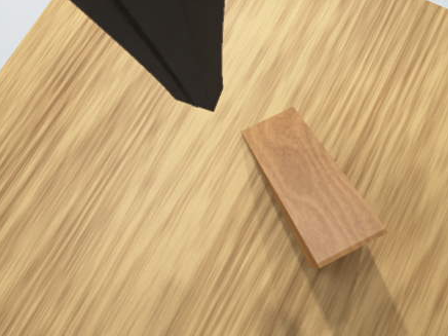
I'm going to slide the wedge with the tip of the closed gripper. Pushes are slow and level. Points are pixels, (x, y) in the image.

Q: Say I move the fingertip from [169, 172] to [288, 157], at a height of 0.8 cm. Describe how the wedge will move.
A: It slides, and turns clockwise by about 30° (seen from above).

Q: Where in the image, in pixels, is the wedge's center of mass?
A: [314, 199]

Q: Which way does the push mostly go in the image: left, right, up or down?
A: right
